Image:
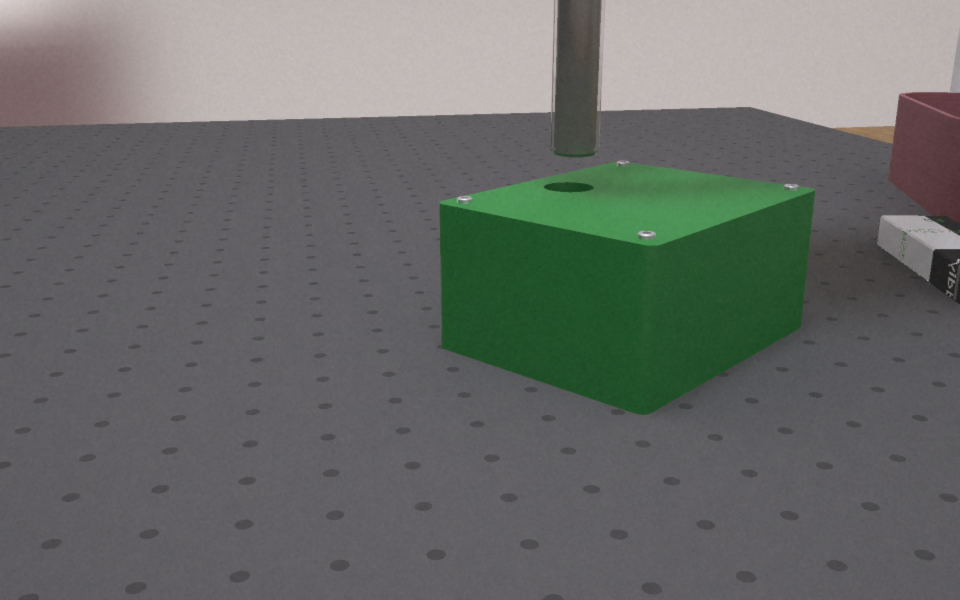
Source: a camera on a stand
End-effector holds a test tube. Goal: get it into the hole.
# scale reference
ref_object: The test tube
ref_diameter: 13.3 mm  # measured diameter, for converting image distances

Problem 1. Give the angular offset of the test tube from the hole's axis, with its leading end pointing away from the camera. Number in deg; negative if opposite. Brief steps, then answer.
If it were straight, the test tube would be seen about 81° from end-on
It's seen about 77° from end-on
Its top leans 81 - 77 = 4° closer to the camera, so its leading end points farther from the camera
Answer: 4

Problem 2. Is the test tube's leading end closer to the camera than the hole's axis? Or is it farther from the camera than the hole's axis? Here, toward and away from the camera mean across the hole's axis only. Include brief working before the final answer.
Leading end at [574, 152], hole at [568, 187]
Gap along the axis ≈ 10.3 mm
Pushed straight in, it lands at [573, 189]
Its miss has a component of 2.3 px closer to the camera
Scale that way ≈ 0.72 px/mm
Offset = 2.3 / 0.72 = 3.2 mm
Answer: Closer

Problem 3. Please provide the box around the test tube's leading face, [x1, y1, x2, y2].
[552, 147, 596, 157]

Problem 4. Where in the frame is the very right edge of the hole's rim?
[593, 187]

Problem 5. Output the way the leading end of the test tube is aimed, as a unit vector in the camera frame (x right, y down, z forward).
[0.00, 0.93, 0.36]

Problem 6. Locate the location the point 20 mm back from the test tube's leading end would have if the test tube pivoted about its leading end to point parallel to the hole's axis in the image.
[576, 77]

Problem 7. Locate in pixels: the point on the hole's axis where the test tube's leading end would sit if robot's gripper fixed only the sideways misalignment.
[569, 150]
